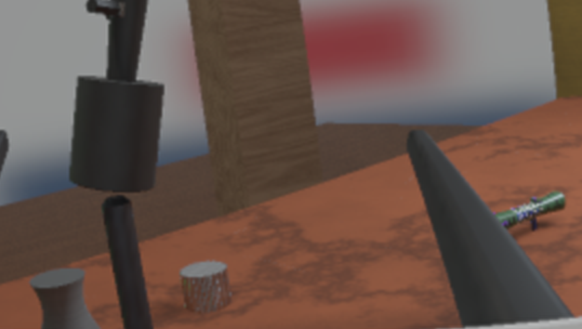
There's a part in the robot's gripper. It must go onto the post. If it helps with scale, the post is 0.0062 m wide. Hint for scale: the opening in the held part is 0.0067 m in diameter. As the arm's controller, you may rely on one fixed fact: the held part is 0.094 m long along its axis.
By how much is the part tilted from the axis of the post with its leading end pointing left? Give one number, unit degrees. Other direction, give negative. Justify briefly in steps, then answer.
Leading end at (111, 183)
30 mm back along its center line: (125, 37)
If it were straight, that would be at (89, 38)
The difference has a component of 35.8 px right
At about 4.92 px/mm, that's 35.8 / 4.92 = 7.3 mm
Its rear end leans asin(7.3 / 30) = 14° that way, so its leading end points left
Answer: 14
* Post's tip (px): (115, 197)
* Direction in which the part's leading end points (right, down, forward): [-0.10, 0.99, 0.10]
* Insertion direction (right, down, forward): [0.14, 0.98, 0.12]
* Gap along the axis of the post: 2.3 mm
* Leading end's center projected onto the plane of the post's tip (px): (113, 193)
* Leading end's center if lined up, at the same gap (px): (113, 186)
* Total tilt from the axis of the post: 14°
